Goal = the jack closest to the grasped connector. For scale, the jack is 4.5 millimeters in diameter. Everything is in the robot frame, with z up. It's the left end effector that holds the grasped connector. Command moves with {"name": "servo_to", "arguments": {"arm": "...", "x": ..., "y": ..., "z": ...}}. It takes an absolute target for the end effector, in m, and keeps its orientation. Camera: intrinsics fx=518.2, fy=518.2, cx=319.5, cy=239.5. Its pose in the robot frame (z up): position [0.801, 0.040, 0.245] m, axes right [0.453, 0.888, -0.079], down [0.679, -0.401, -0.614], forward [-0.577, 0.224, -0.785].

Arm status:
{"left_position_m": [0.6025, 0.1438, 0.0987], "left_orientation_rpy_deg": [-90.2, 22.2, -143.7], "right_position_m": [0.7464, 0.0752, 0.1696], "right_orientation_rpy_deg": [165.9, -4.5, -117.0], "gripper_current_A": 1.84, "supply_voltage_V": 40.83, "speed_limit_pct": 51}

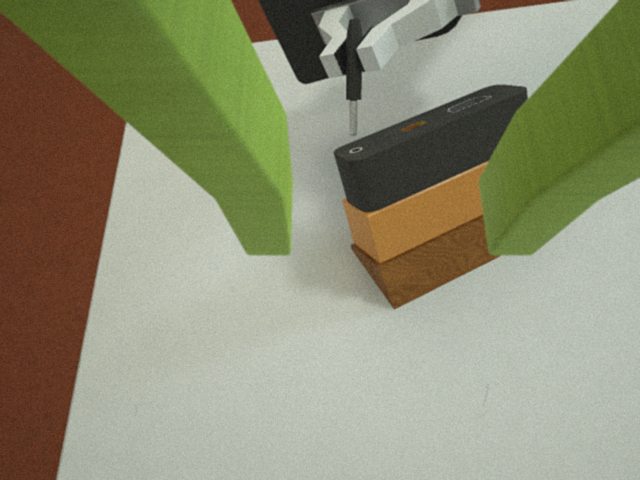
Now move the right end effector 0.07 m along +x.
{"name": "servo_to", "arguments": {"arm": "right", "x": 0.8164, "y": 0.0752, "z": 0.1696}}
